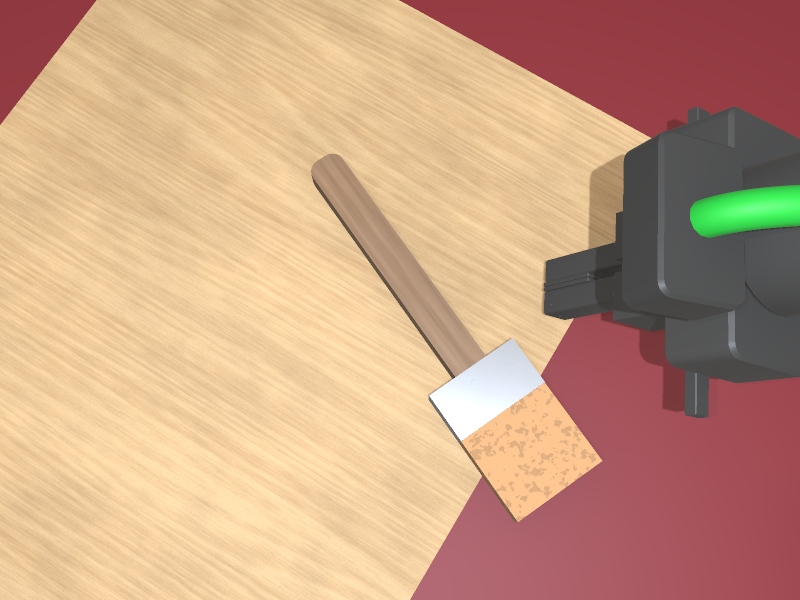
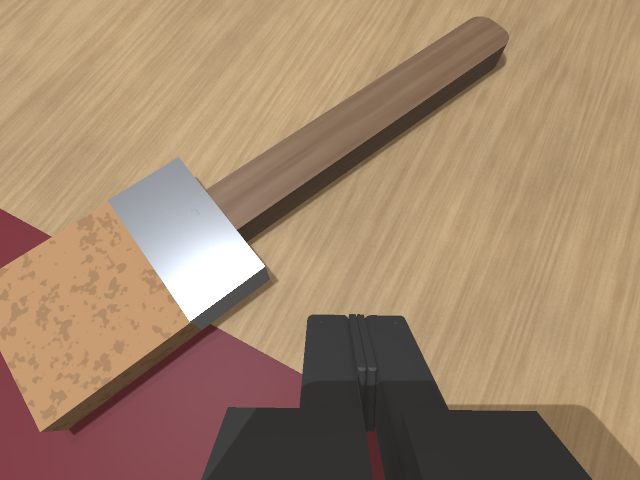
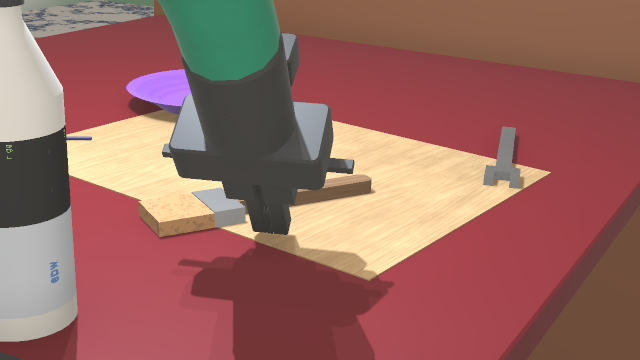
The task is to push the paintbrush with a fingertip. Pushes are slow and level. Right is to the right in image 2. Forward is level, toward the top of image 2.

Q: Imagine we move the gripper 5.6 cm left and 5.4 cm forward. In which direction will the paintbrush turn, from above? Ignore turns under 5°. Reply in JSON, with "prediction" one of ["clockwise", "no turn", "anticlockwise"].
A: {"prediction": "clockwise"}
